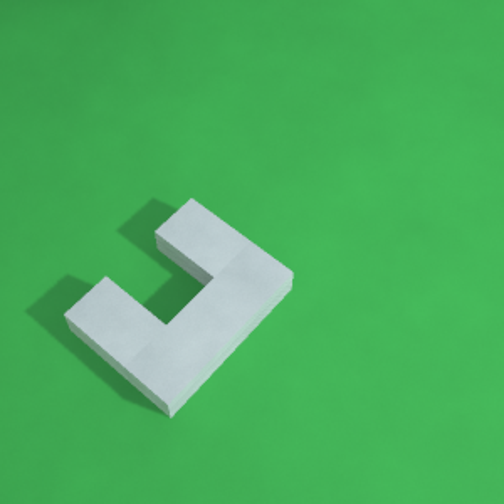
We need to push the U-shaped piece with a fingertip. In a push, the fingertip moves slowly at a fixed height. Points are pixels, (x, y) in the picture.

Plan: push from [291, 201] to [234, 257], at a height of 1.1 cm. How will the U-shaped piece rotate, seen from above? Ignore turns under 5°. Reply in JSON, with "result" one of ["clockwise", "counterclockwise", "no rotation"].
{"result": "no rotation"}
